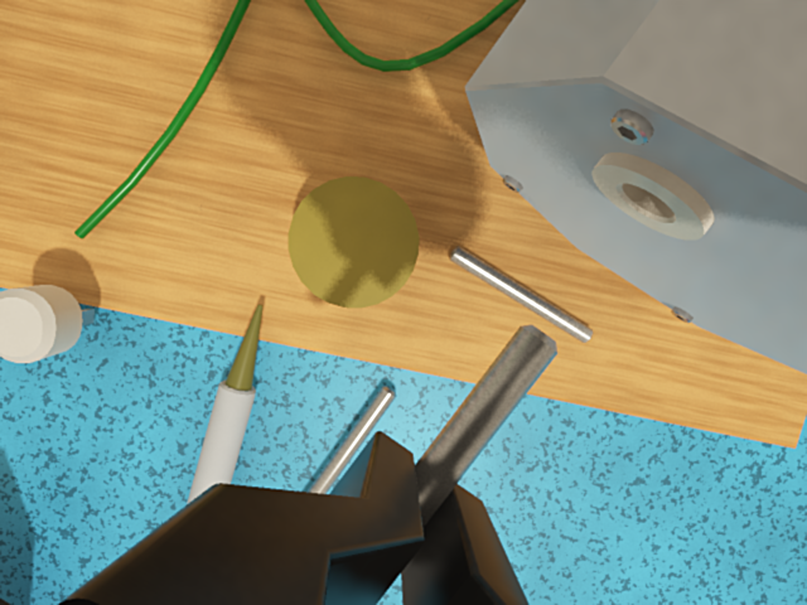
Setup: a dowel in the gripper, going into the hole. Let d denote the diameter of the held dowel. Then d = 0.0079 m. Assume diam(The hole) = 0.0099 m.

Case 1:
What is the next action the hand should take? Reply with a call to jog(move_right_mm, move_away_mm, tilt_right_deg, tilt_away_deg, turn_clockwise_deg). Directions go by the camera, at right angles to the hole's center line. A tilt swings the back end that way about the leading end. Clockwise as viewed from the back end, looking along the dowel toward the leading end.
jog(0.2, 0.2, 0, 0, 0)
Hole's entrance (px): [645, 203]
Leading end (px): [543, 333]
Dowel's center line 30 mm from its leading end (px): [441, 467]
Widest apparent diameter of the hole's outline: 60 px
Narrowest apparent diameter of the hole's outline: 20 px
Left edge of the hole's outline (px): [619, 187]
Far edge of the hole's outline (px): [639, 210]
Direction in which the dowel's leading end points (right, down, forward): [0.59, -0.80, -0.09]
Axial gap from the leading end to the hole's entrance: 27.8 mm
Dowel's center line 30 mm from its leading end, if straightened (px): [441, 467]
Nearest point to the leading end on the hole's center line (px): [544, 334]
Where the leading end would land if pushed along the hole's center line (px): [644, 202]
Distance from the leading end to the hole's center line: 0.3 mm
